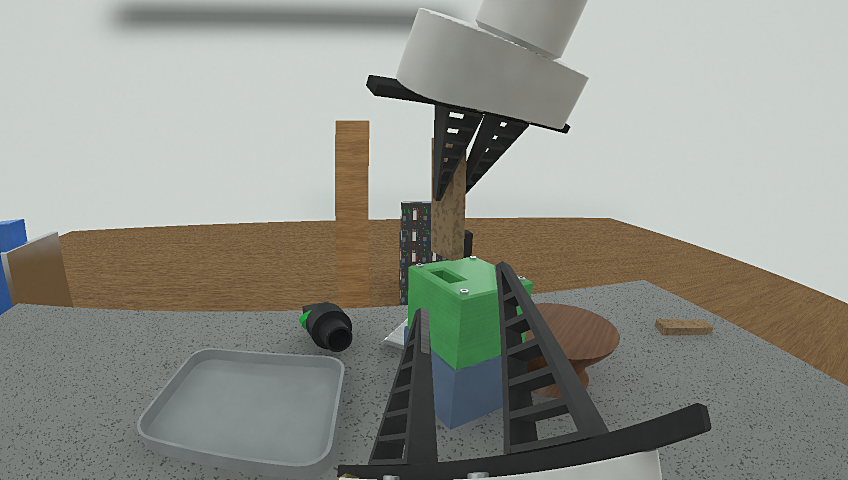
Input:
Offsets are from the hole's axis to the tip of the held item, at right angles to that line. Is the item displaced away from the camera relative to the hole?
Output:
Yes
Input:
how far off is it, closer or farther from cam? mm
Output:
farther, 3.1 mm
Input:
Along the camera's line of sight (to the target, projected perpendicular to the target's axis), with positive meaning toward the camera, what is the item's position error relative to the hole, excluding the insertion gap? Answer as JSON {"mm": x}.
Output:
{"mm": -3.1}
